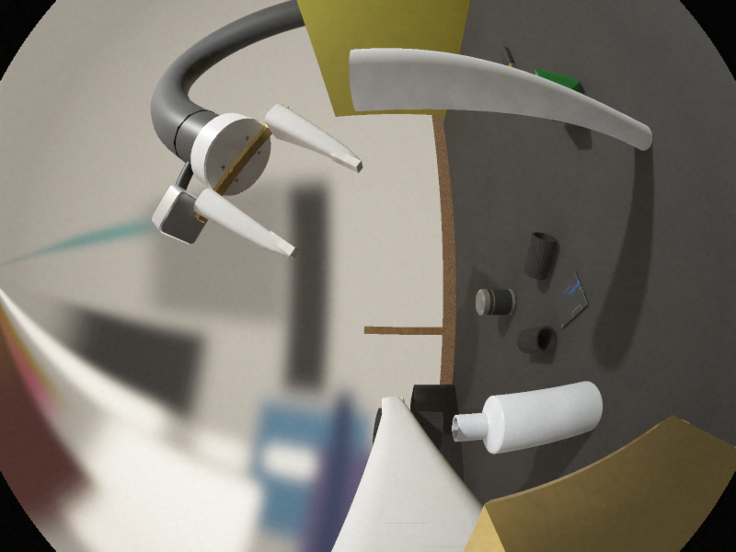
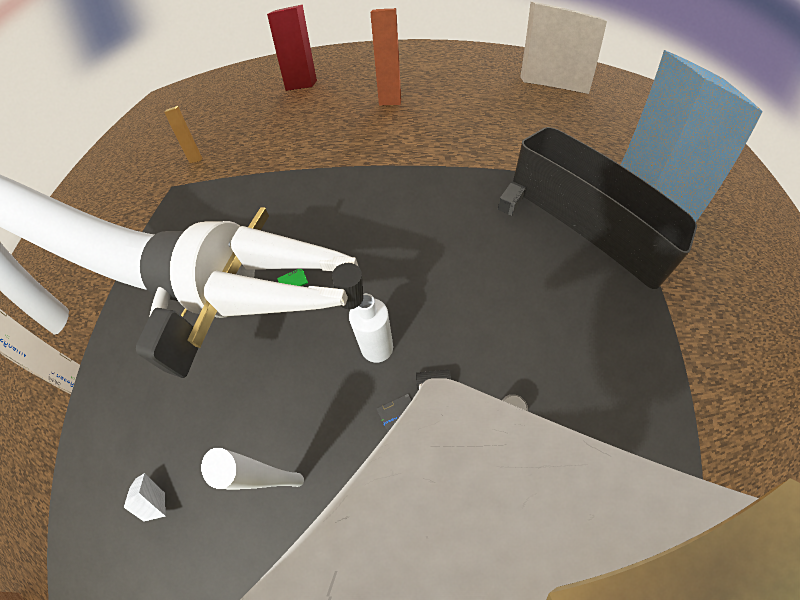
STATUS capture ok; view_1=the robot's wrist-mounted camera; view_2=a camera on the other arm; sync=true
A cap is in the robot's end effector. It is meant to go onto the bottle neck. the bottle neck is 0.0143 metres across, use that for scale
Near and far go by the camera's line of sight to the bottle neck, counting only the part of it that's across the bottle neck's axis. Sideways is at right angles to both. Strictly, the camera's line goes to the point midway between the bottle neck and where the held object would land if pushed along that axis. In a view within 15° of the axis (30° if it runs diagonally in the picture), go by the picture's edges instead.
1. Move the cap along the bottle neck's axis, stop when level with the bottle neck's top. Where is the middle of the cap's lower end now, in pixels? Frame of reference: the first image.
(460, 431)
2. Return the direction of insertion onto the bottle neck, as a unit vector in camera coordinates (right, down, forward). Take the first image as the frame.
[1.00, 0.01, -0.10]
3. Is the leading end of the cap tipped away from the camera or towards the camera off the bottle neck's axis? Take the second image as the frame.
Away
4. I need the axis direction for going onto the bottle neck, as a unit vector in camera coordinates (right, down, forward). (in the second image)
[0.05, 0.53, 0.85]
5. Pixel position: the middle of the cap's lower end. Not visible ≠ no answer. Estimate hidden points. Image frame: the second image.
(349, 297)
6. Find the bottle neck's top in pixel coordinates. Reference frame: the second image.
(365, 301)
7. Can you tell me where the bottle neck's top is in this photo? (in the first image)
(455, 428)
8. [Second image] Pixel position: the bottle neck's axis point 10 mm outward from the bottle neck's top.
(363, 294)
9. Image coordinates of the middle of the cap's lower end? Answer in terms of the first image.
(440, 432)
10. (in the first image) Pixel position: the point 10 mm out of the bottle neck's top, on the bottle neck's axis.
(436, 429)
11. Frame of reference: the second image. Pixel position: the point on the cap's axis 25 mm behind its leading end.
(347, 278)
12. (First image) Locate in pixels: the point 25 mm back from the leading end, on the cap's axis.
(386, 428)
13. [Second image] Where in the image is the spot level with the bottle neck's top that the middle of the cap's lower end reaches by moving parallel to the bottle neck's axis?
(352, 304)
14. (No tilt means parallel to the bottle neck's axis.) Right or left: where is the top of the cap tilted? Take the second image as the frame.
right
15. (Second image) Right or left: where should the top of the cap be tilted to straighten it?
left
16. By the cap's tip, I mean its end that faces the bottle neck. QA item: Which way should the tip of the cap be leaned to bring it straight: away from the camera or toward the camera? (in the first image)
The tip should be leaned 5° away from the camera.
